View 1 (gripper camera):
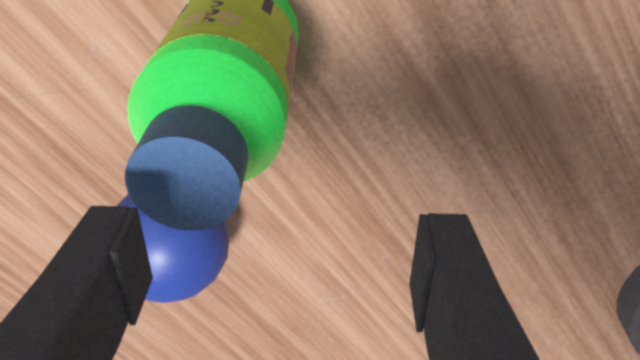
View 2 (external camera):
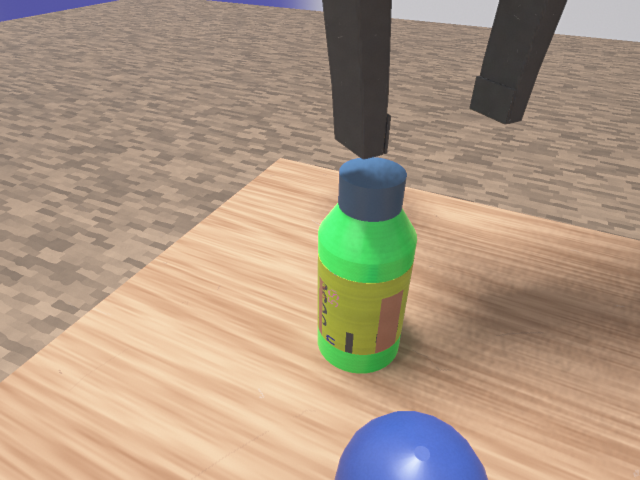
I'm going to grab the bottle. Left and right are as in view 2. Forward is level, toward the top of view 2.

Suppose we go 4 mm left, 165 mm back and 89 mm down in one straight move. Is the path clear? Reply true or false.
true
